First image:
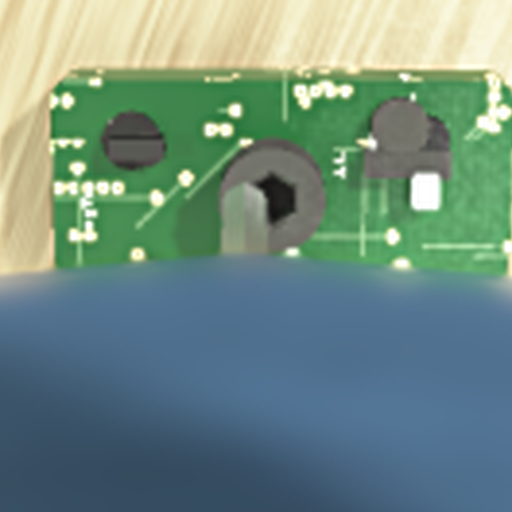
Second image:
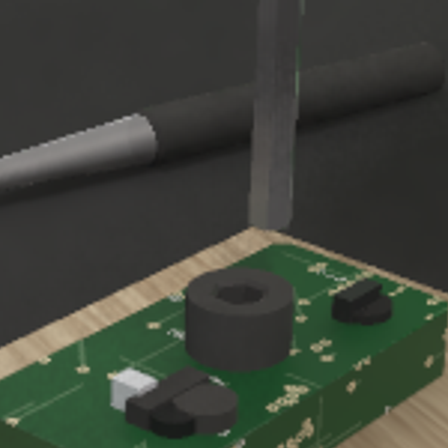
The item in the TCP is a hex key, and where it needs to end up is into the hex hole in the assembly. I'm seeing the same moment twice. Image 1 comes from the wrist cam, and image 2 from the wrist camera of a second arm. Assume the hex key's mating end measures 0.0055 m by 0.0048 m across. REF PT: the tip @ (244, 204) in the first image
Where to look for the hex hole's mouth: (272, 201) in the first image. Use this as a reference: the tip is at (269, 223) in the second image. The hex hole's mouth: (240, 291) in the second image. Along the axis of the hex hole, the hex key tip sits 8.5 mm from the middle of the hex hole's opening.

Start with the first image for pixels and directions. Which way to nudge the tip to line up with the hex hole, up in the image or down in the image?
Down
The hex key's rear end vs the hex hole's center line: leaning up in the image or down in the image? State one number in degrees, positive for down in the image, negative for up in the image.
-1
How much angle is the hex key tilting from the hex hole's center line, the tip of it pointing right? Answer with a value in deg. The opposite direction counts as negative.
-1
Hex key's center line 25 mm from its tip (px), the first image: (244, 250)
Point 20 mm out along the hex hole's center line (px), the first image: (271, 239)
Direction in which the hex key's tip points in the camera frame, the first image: [0.00, -0.25, 0.97]
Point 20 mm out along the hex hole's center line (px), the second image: (246, 140)
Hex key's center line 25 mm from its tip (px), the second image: (279, 32)
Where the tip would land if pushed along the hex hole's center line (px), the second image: (266, 285)
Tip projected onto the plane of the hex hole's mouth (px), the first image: (245, 189)
